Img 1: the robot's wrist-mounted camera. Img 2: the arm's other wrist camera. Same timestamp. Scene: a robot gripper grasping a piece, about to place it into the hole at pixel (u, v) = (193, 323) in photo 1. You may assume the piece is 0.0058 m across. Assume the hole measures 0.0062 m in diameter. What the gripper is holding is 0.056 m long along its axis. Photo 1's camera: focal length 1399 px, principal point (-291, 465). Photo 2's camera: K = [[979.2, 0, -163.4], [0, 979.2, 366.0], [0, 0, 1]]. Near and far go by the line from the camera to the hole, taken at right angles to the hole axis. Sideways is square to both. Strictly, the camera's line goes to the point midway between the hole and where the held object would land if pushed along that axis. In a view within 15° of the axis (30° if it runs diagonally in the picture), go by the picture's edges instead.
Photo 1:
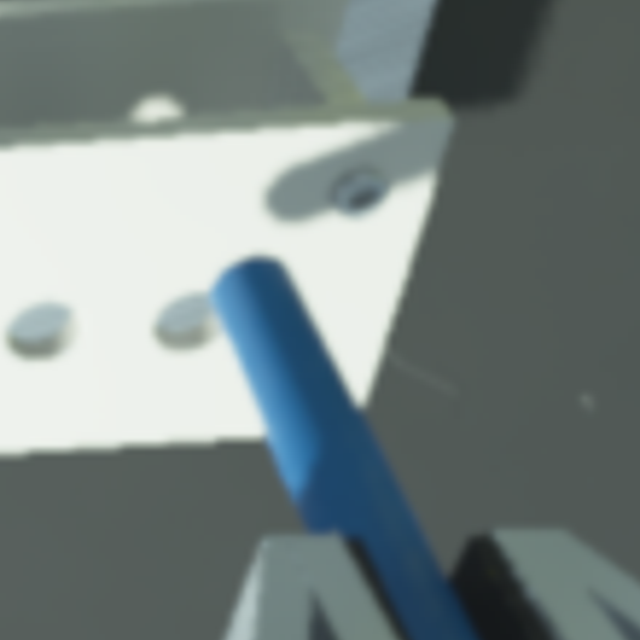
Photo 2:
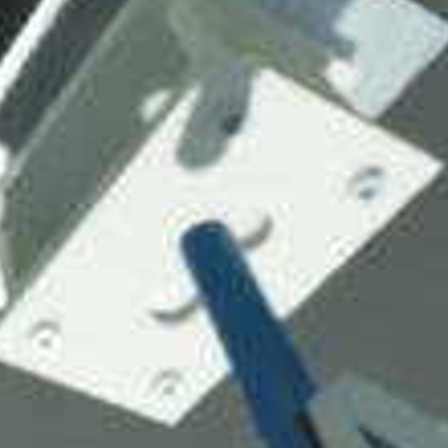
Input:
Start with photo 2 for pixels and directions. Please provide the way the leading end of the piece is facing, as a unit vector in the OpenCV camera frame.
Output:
[-0.02, -0.70, 0.72]

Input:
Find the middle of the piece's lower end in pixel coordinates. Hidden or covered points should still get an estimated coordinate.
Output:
(204, 241)

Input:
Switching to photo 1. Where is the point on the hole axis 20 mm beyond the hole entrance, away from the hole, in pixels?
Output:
(268, 498)

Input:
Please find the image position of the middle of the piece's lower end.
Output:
(250, 286)

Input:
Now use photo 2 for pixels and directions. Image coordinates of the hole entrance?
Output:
(246, 232)

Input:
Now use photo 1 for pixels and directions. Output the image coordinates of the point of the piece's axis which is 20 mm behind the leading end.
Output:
(341, 483)

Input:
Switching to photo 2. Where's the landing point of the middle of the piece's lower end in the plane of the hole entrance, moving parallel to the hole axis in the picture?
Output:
(183, 197)

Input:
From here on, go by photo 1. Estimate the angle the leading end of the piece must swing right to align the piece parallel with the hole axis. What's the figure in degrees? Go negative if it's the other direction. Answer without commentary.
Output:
-1.0

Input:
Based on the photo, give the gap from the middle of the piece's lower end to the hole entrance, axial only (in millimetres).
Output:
8.0

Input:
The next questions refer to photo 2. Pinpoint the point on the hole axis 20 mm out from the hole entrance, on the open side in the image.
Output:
(312, 353)

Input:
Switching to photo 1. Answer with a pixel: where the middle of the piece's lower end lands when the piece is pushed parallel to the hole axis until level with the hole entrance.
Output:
(219, 224)

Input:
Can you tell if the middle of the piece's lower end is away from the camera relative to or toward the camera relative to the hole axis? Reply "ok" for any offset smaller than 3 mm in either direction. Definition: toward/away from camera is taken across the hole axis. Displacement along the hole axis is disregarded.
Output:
Toward

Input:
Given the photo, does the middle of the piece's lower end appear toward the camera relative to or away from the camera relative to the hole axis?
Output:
Toward

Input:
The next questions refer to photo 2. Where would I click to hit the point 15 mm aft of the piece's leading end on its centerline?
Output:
(253, 341)

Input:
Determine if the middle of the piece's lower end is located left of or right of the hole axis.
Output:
Left

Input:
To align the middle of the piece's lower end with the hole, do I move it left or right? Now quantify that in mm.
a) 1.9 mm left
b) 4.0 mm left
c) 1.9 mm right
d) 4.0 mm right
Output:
d

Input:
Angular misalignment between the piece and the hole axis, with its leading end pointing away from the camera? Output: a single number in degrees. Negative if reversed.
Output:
-1.1
